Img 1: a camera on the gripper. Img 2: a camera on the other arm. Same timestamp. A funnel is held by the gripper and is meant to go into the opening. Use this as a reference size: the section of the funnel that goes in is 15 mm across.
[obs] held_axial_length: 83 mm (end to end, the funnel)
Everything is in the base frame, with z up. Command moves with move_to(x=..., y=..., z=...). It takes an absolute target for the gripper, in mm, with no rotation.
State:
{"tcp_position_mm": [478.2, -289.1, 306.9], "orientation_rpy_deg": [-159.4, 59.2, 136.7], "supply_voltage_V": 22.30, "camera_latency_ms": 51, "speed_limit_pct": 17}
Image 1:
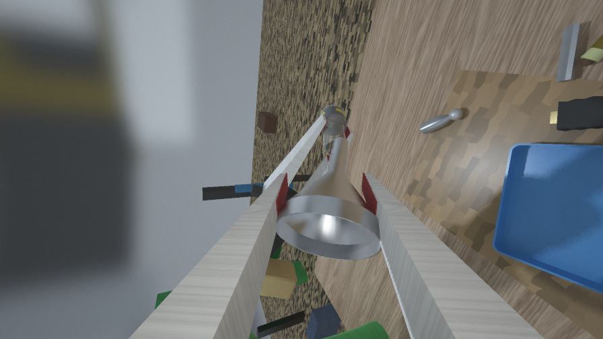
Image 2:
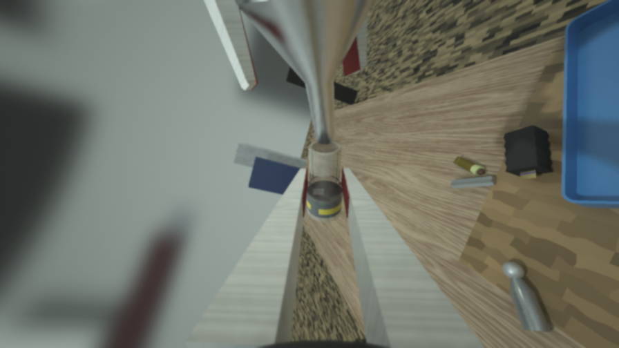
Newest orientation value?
[-159.4, 59.2, 136.7]

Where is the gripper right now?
[478.2, -289.1, 306.9]
